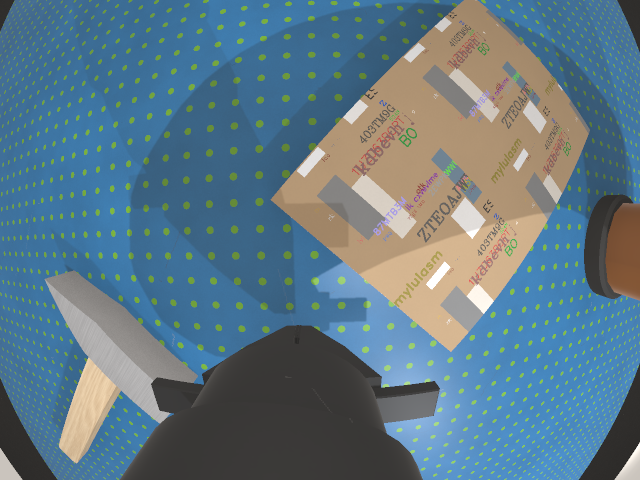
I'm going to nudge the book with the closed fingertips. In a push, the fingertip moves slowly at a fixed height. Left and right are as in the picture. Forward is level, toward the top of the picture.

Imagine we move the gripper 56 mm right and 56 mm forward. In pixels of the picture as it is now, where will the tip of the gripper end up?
[409, 230]

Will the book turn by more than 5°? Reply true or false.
false
